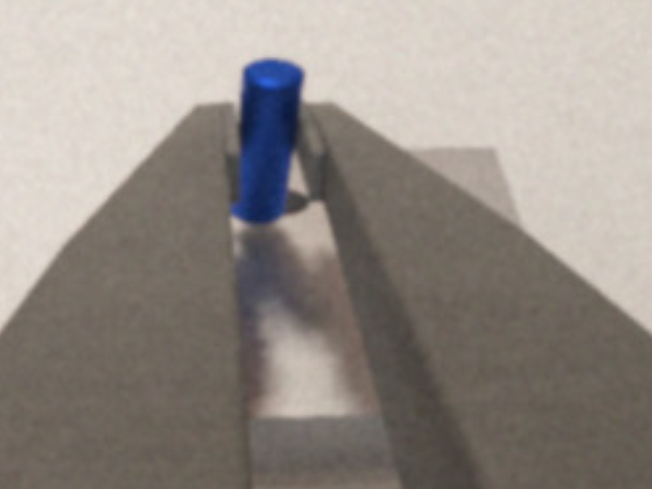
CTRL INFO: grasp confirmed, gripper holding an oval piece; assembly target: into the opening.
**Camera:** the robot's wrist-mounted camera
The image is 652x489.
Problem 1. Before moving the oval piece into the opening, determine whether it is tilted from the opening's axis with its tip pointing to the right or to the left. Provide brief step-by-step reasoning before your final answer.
Tip at (256, 213)
30 mm back along its center line: (272, 86)
If it were straight, that would be at (262, 79)
The difference has a component of 10.3 px to the right
At about 6.27 px/mm, that's 10.3 / 6.27 = 1.6 mm
Its back end leans asin(1.6 / 30) = 3° that way, so its tip points to the left
Final answer: Left
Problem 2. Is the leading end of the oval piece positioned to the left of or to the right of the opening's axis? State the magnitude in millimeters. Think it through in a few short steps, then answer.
Tip at (256, 213), opening at (280, 202)
Gap along the axis ≈ 3.5 mm
Pushed straight in, it lands at (256, 226)
Its miss has a component of 23.1 px to the left
Scale that way ≈ 5.35 px/mm
Offset = 23.1 / 5.35 = 4.3 mm
Final answer: 4.3 mm left
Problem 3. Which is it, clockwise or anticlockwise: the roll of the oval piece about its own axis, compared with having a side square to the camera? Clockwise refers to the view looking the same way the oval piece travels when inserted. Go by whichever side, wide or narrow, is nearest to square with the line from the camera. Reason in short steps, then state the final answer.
Across its tip, its midline runs from (233, 212) to (280, 213)
Square to the camera, that would run from (233, 210) to (280, 216)
So it's rolled about 8° anticlockwise
Final answer: Anticlockwise
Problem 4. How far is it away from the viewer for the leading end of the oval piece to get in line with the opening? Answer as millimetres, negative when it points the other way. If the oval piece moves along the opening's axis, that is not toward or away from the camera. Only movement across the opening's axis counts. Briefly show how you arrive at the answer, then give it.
Tip at (256, 213), opening at (280, 202)
Gap along the axis ≈ 3.5 mm
Pushed straight in, it lands at (256, 226)
Its miss has a component of 25.7 px toward the viewer
Scale that way ≈ 3.77 px/mm
Offset = 25.7 / 3.77 = 6.8 mm
Final answer: +6.8
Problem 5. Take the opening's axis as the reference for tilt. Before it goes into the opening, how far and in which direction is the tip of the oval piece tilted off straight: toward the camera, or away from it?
3° away from the camera
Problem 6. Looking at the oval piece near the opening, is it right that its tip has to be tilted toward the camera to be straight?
Yes
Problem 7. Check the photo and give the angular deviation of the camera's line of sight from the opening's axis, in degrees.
46
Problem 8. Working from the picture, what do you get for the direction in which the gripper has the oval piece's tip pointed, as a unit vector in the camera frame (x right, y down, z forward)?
[-0.03, 0.75, 0.66]
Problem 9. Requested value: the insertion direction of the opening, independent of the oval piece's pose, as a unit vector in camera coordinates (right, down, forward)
[0.02, 0.79, 0.61]
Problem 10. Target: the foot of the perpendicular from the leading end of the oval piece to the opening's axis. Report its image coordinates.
(281, 188)
